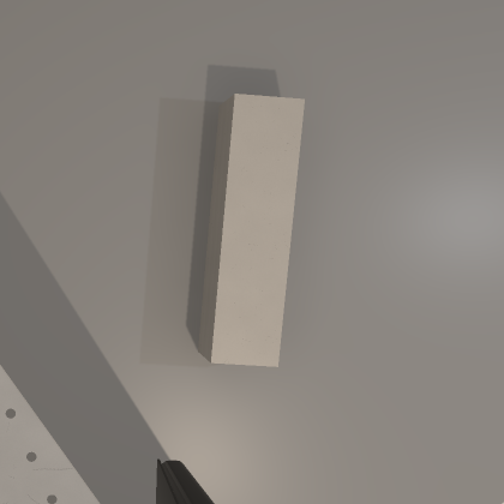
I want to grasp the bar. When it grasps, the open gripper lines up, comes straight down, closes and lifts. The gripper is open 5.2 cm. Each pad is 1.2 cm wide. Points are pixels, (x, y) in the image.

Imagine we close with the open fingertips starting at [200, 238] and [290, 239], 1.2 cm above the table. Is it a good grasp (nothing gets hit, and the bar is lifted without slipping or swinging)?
Yes
